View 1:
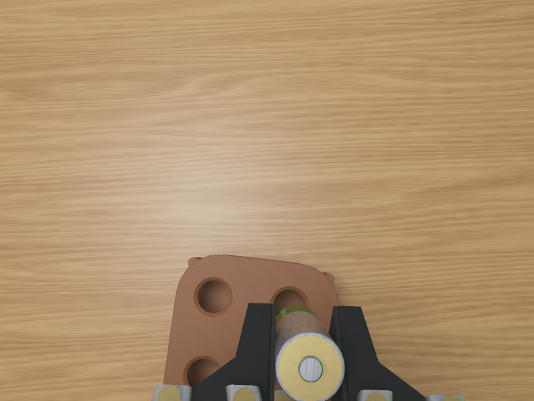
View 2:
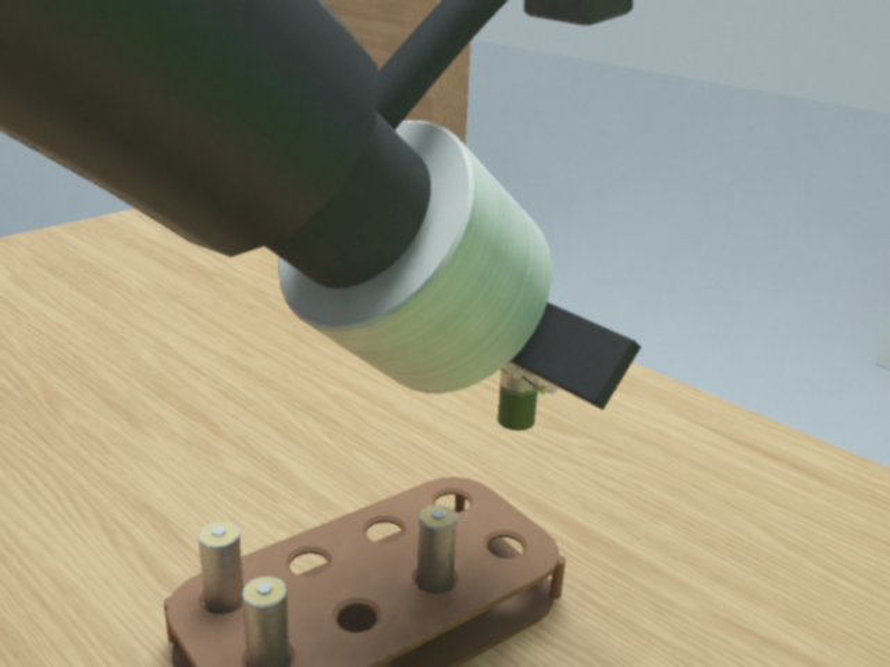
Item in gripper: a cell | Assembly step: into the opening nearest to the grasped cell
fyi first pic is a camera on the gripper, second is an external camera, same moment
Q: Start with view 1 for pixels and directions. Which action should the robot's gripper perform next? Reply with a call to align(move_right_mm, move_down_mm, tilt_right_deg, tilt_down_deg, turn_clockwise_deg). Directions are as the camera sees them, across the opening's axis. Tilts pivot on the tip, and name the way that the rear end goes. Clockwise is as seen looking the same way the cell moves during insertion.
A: align(0.0, -0.1, 0, 0, 0)

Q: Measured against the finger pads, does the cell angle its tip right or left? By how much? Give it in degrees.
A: 0 deg

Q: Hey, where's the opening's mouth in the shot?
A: (289, 306)

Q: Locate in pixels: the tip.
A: (296, 327)

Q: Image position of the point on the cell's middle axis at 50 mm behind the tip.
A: (310, 368)

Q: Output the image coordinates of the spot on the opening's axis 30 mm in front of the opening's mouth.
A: (292, 315)

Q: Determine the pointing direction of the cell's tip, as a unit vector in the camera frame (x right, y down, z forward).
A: [0.01, 0.13, 0.99]

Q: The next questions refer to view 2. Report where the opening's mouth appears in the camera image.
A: (505, 543)

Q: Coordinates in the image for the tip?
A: (516, 421)

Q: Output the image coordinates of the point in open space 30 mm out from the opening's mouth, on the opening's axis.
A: (510, 482)

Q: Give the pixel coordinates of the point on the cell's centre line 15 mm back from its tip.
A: (519, 386)

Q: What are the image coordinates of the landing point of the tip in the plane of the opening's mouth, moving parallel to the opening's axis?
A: (505, 544)

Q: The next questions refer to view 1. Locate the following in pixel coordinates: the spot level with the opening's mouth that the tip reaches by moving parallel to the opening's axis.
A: (289, 306)

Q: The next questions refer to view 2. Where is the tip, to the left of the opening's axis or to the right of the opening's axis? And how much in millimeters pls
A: 0.0 mm
